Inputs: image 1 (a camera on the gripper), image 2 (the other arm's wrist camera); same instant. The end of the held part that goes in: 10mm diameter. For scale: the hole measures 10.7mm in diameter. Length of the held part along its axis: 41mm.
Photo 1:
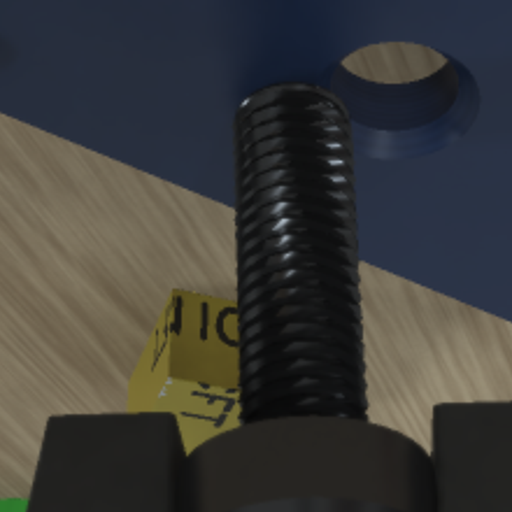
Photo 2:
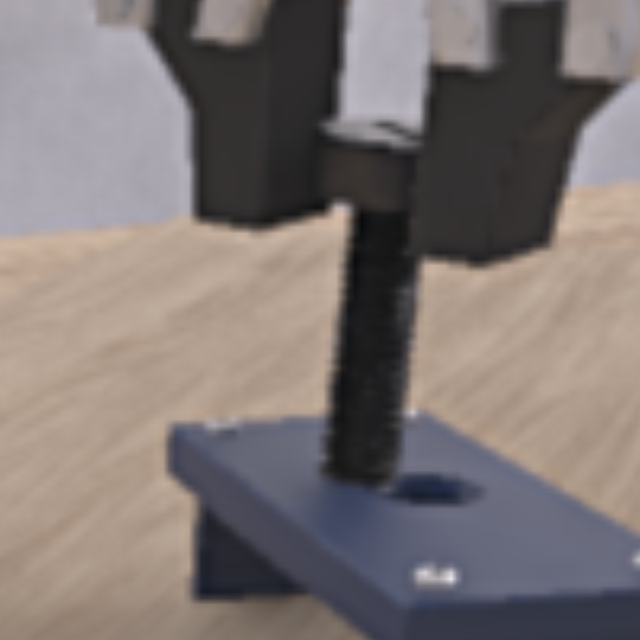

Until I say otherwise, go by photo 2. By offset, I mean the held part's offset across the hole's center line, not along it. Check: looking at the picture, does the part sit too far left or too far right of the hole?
Too far left
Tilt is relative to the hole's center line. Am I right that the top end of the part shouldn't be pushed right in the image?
Yes
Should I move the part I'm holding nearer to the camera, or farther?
I should move it nearer.
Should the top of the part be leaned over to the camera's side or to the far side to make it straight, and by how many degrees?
To the far side, 2 degrees.
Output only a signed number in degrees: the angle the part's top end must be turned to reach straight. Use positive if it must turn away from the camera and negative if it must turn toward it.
2
